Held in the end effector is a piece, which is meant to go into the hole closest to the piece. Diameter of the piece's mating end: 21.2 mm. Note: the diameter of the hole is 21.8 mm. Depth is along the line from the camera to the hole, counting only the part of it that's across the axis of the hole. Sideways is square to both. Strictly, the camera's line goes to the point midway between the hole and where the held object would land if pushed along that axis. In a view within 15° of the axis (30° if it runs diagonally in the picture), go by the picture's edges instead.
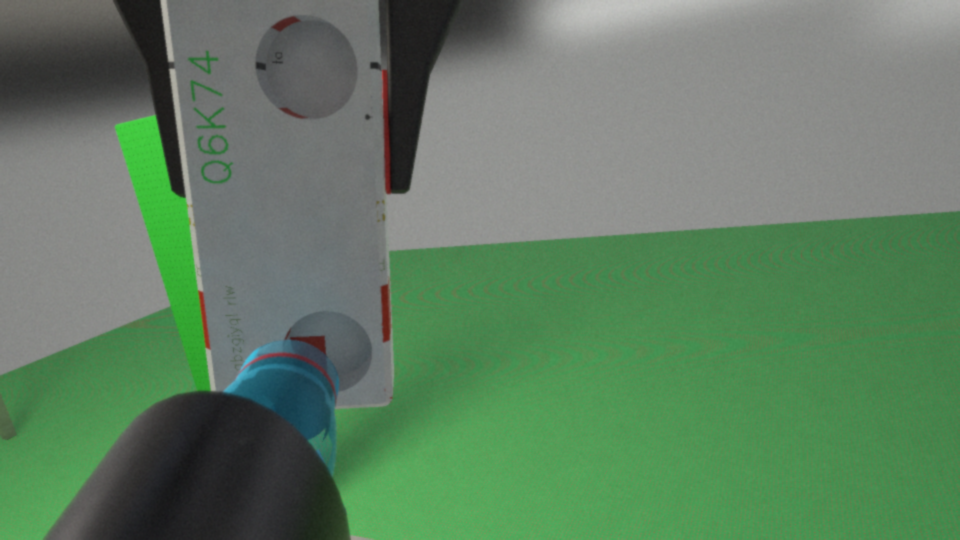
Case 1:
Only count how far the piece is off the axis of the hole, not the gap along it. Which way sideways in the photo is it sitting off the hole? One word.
left

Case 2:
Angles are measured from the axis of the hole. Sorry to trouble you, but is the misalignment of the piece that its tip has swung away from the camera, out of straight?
No
